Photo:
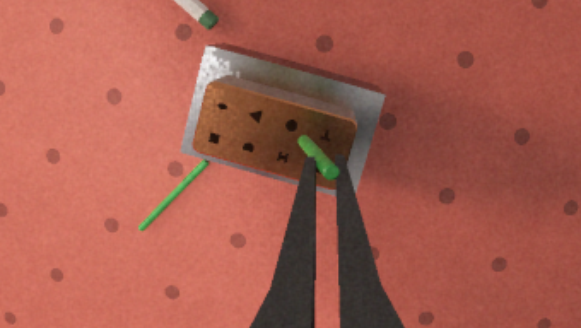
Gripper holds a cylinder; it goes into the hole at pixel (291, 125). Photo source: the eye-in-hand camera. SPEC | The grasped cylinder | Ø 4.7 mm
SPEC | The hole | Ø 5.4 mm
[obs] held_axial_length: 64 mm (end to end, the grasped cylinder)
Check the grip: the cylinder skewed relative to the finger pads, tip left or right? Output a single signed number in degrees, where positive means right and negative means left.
-10
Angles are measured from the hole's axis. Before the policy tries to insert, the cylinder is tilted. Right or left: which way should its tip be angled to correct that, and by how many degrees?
Right, 10 degrees
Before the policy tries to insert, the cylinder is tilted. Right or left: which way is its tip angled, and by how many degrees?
Left, 10 degrees
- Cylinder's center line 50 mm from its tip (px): [323, 163]
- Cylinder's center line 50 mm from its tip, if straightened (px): [296, 170]
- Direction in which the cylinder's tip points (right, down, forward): [-0.13, -0.18, 0.97]
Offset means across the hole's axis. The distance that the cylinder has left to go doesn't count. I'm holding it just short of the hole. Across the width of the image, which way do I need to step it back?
To the left.
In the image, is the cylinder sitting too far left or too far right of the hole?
Right
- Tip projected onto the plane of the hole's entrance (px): [307, 127]
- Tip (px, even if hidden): [303, 140]
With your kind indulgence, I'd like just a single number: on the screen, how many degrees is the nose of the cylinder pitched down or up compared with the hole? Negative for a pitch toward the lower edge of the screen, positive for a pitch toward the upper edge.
-2°
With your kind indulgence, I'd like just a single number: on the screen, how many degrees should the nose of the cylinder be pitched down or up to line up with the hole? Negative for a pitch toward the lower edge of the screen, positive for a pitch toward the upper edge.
+2°
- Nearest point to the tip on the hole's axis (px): [286, 138]
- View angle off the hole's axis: 10 degrees
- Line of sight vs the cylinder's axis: 11 degrees
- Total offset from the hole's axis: 7.0 mm
